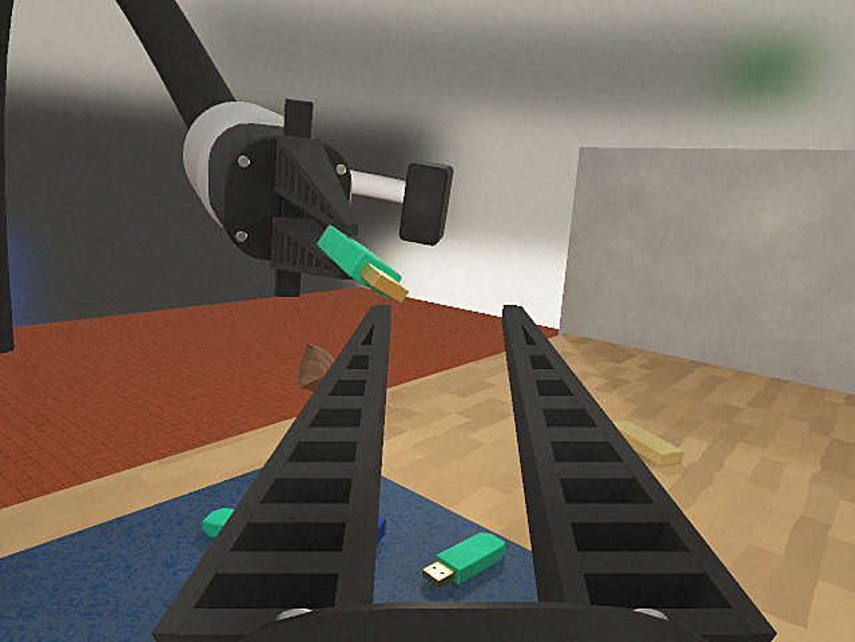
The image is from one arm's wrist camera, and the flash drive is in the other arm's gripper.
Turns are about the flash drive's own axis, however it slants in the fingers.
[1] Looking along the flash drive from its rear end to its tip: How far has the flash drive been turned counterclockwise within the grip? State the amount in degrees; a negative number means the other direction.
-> 29.2
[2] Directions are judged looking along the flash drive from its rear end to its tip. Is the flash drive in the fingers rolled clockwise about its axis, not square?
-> No
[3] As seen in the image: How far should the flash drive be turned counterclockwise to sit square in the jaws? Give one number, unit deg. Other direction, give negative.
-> 29.2
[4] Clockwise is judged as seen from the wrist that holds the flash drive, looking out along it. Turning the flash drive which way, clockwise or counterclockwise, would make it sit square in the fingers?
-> Clockwise
